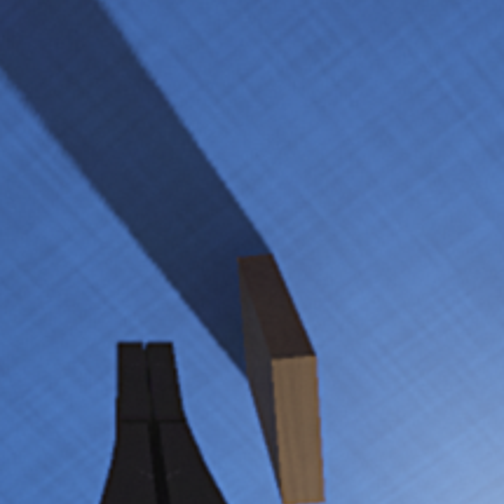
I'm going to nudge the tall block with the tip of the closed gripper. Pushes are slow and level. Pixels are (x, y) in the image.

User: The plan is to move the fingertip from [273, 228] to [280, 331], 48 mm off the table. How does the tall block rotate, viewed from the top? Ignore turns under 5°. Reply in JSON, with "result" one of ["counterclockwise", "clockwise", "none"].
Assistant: {"result": "none"}
